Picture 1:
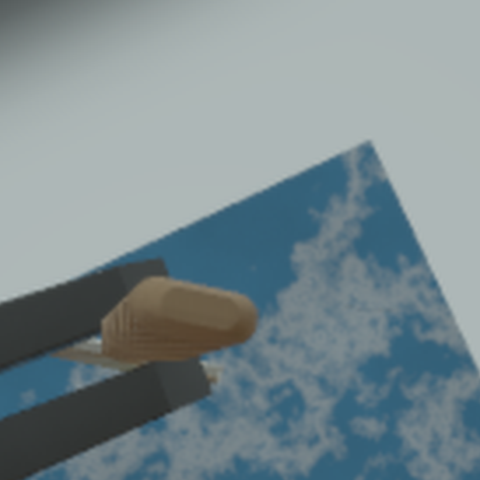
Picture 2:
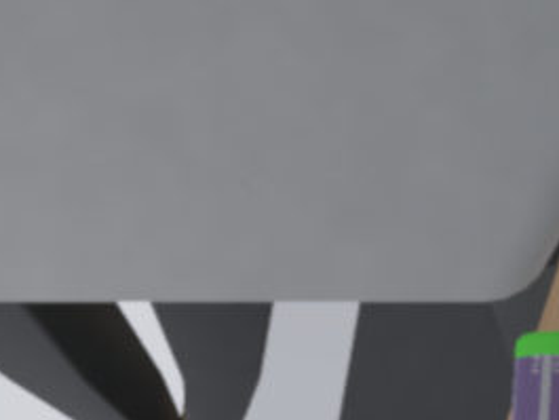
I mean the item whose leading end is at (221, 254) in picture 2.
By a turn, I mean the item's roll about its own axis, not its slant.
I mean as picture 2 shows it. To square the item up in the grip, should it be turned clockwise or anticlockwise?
Clockwise
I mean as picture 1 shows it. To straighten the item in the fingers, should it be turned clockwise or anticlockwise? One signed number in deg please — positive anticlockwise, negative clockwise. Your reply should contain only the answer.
32
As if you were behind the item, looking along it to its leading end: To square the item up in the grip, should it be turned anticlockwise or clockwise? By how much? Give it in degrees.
32° clockwise
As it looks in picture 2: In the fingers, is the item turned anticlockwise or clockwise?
Anticlockwise
